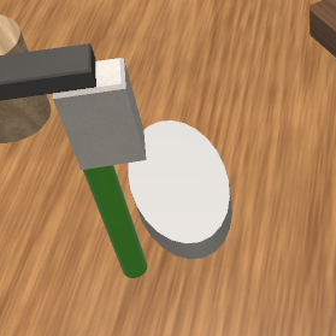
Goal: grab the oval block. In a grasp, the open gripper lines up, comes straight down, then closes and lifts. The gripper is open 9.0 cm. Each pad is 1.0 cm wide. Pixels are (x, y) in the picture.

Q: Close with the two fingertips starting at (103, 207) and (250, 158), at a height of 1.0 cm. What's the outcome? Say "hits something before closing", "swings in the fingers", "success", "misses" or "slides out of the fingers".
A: success
